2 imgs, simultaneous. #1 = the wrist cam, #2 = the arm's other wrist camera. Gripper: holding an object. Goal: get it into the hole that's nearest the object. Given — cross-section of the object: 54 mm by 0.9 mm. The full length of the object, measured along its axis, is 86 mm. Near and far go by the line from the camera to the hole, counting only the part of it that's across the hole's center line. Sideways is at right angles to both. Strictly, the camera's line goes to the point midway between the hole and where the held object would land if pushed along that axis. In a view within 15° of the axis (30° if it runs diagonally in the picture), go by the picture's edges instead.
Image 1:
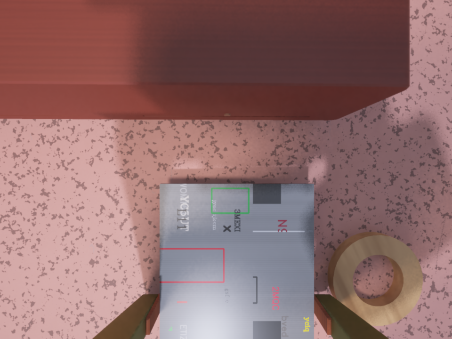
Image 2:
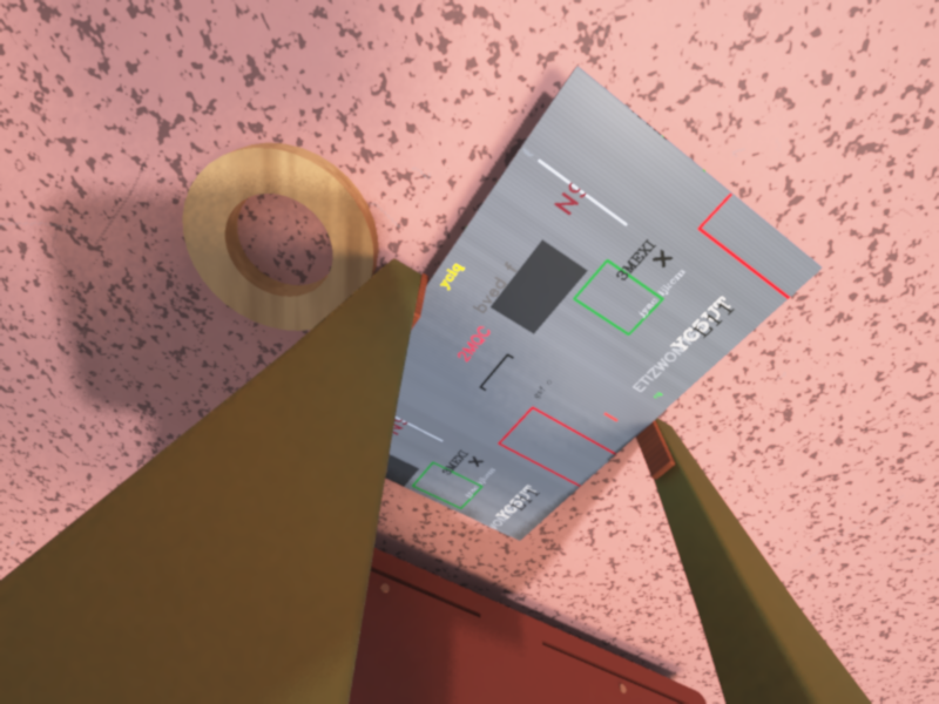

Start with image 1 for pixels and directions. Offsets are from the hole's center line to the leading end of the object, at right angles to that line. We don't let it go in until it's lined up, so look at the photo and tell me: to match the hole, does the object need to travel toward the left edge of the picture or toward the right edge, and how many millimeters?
Toward the left edge, 3.3 mm

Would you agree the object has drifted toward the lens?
No

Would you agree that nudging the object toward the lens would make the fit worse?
No
